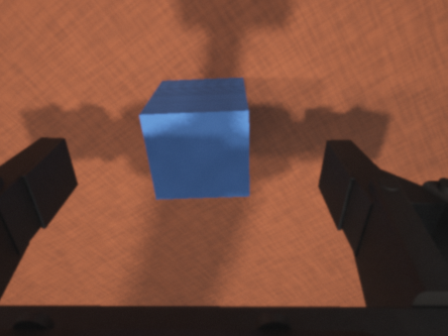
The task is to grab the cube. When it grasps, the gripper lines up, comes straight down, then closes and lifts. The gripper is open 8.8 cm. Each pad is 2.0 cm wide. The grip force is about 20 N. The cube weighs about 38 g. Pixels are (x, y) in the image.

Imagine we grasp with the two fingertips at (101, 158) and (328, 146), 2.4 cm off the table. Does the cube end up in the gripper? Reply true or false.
true
